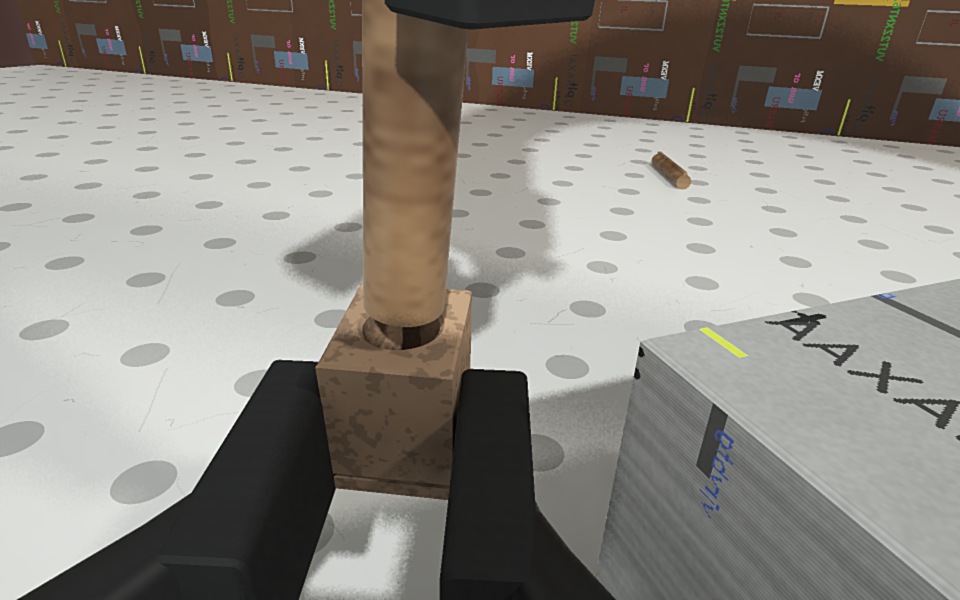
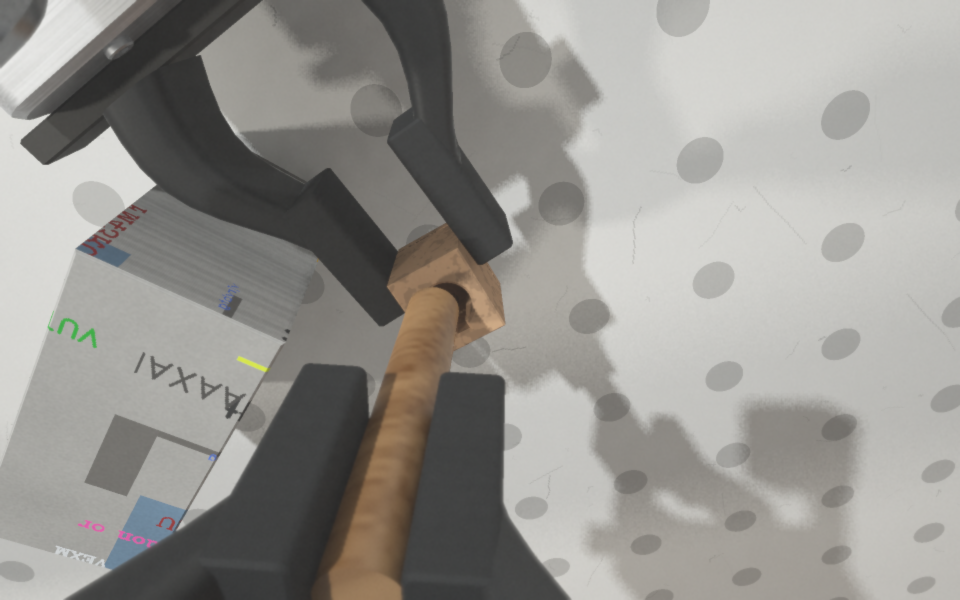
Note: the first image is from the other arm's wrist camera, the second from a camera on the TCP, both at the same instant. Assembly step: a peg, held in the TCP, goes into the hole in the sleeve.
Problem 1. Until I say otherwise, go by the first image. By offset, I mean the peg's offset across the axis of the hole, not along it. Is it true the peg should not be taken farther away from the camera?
No

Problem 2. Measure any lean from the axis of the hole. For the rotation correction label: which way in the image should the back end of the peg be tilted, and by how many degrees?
Left, 5°
